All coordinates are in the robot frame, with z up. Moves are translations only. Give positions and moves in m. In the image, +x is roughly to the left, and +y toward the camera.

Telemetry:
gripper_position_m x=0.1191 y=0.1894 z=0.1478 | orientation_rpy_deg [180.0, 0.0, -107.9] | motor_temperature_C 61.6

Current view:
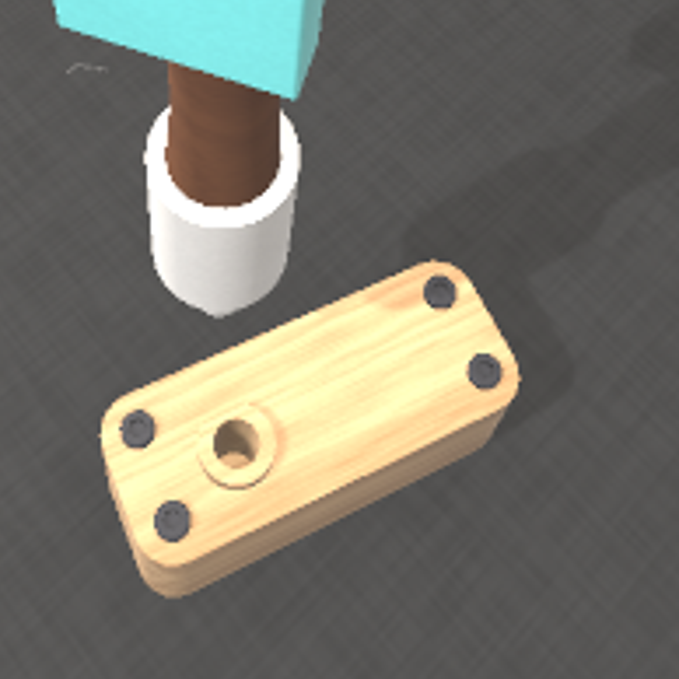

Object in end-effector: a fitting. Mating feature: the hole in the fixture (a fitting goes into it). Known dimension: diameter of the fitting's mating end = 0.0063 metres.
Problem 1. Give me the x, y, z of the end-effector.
x=0.1191 y=0.1894 z=0.1478

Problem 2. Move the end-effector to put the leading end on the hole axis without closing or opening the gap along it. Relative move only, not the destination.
x=-0.0033 y=0.0127 z=0.0000
